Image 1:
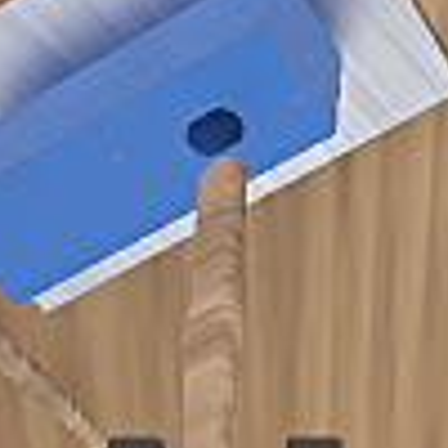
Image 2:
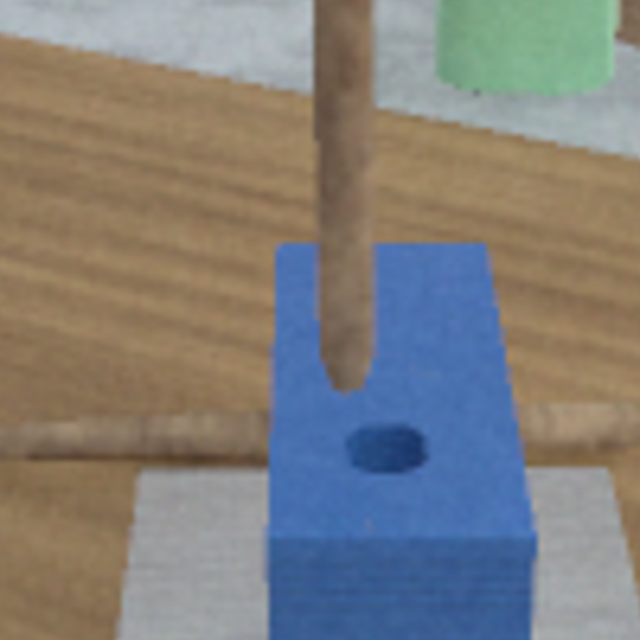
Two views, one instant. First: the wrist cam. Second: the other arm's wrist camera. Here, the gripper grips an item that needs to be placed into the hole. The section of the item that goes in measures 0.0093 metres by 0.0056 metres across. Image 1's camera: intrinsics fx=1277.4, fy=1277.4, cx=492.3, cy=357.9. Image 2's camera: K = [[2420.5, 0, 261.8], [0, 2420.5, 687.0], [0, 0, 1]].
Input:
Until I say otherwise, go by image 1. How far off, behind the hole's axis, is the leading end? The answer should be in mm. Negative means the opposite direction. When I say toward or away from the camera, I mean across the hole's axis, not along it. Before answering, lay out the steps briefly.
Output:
Image 1: leading end at (223, 167), hole at (214, 132)
Image 2: leading end at (347, 379), hole at (386, 448)
Let g be the gap along the axis, d the offset away from image 1's camera, and s the offset to the right in image 1
s ≈ 3.2 mm
In image 1 it looks 5.8 mm out along the axis: 0.44 g + 0.9 d - 0.01 s = 5.8
In image 2 it looks 7.0 mm out along the axis: 0.9 g + 0.31 d - 0.3 s = 7.0
Solving: g = 8.0 mm, d = 2.6 mm
Answer: 2.6
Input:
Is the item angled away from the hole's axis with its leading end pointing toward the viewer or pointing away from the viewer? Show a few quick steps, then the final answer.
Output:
If it were straight, the item would be seen about 27° from end-on
It's seen about 24° from end-on
Its back end leans 27 - 24 = 3° toward the viewer, so its leading end points away from the viewer
Answer: away
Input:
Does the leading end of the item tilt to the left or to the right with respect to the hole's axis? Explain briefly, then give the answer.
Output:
Leading end at (223, 167)
50 mm back along its center line: (215, 298)
If it were straight, that would be at (188, 307)
The difference has a component of 23.9 px to the right
At about 6.48 px/mm, that's 23.9 / 6.48 = 3.7 mm
Its back end leans asin(3.7 / 50) = 4° that way, so its leading end points to the left
Answer: left
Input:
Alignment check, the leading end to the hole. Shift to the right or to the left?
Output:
left
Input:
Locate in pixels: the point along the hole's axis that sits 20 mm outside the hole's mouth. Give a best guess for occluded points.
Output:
(201, 179)
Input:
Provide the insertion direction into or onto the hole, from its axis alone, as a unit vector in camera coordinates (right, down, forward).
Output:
[-0.06, -0.57, 0.82]
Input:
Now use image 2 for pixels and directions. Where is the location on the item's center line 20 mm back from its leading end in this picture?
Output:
(345, 196)
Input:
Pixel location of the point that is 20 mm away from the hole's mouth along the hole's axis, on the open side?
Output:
(390, 264)
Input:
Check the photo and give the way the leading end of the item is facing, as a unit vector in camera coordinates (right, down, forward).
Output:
[0.03, 0.81, 0.59]
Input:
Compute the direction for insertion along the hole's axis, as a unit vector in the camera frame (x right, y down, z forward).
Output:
[0.01, 0.86, 0.52]
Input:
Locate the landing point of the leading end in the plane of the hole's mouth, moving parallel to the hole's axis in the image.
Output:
(346, 449)
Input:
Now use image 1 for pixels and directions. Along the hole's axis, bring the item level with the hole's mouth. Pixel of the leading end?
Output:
(227, 149)
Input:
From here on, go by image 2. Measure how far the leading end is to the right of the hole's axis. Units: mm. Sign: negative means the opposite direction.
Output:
-4.1
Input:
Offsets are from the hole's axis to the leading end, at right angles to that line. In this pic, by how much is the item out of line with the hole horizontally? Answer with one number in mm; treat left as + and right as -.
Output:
+4.1 mm
